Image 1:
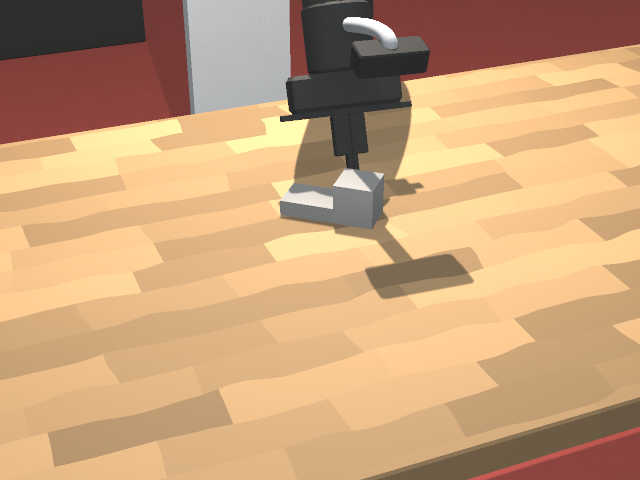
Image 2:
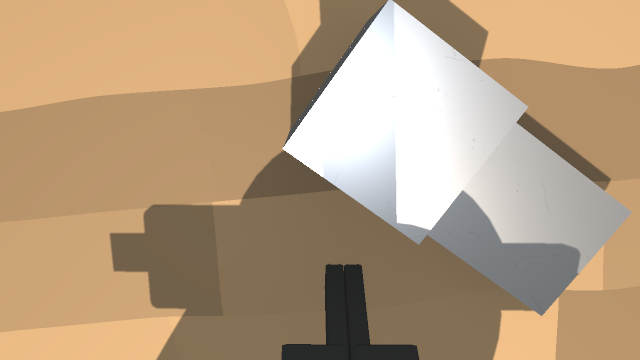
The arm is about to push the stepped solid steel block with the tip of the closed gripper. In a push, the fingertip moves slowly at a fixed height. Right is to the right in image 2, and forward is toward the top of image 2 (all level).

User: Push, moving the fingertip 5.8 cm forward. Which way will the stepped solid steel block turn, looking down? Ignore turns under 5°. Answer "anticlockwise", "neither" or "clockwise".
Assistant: clockwise

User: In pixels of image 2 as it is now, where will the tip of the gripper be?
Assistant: (345, 71)

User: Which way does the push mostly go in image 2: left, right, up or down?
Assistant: up

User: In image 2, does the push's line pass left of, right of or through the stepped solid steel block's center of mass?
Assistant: Left of it
